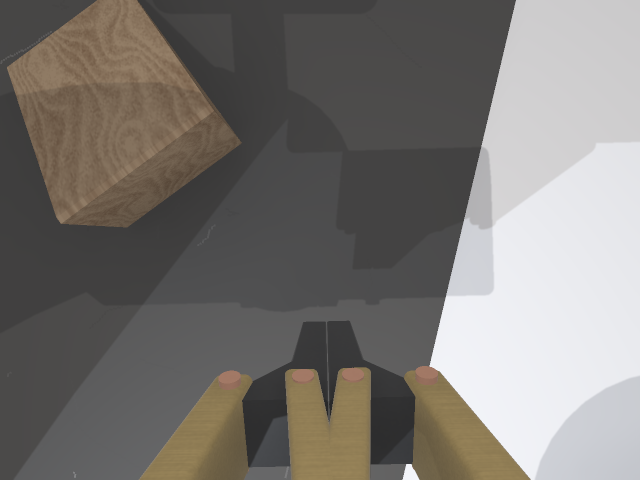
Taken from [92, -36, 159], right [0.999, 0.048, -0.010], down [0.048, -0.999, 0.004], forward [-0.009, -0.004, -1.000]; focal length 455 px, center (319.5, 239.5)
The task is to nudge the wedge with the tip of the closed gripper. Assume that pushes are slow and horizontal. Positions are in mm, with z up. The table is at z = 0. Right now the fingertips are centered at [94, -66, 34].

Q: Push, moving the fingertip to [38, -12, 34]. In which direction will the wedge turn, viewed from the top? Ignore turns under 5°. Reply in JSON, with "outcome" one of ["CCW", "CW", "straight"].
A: {"outcome": "straight"}

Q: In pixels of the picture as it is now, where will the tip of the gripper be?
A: [132, 140]
